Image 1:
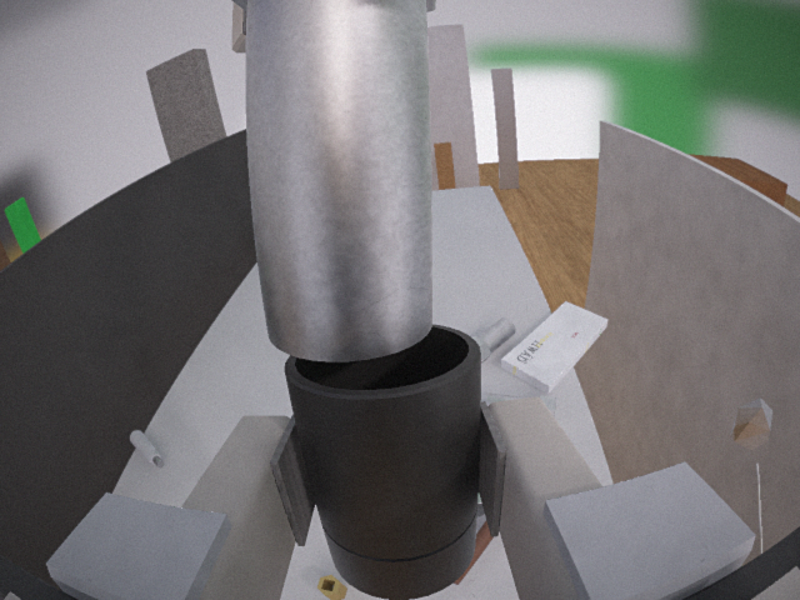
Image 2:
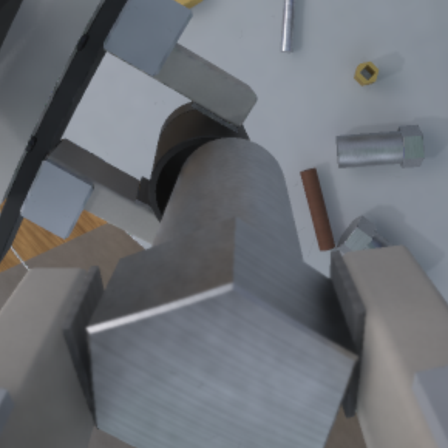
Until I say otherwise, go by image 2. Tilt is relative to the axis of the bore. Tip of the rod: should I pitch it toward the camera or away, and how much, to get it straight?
Toward, 1.8°
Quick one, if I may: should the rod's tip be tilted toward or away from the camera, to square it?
Toward
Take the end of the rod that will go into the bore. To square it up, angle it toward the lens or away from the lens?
Toward the lens
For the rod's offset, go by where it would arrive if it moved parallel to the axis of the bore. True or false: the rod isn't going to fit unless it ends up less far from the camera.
False
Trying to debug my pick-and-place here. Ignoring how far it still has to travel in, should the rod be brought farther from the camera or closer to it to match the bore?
Farther
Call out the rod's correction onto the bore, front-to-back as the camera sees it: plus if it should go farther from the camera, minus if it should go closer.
+1.7 mm
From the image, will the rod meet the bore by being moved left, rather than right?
Yes
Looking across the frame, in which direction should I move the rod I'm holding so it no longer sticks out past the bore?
To the left.
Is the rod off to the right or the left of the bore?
It's off to the right.
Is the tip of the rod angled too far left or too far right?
Too far right
